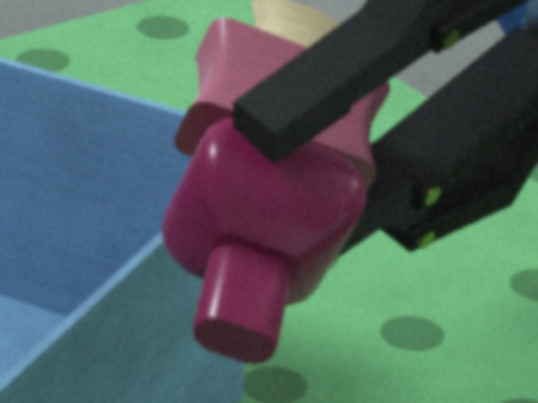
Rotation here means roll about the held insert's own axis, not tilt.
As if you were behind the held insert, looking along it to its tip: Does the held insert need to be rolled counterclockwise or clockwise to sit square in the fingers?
clockwise

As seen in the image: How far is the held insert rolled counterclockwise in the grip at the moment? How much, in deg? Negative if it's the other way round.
-18

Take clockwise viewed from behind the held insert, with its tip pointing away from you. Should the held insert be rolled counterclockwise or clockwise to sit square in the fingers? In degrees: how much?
clockwise, 18°

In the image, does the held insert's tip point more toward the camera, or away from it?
toward
